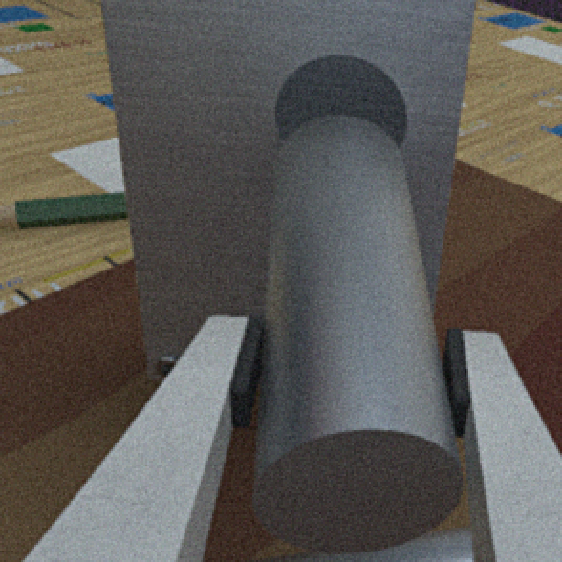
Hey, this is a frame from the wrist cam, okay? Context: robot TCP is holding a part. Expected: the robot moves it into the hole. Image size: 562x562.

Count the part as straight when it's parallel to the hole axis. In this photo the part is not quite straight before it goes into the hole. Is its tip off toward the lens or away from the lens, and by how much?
Toward the lens, 6°

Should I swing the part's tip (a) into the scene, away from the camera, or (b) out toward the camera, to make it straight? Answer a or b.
a

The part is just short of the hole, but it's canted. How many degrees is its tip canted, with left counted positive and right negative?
+4°

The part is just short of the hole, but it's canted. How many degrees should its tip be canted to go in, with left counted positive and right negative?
-4°

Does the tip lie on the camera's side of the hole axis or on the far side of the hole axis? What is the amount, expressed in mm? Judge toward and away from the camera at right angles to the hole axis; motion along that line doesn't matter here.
9.7 mm to the far side

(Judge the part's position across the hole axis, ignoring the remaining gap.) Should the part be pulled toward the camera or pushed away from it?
pulled
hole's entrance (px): (341, 120)
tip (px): (340, 173)
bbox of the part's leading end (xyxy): [275, 115, 404, 225]
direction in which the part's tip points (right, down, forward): [-0.15, -0.63, 0.76]
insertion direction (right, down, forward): [-0.09, -0.55, 0.83]
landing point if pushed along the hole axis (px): (341, 164)
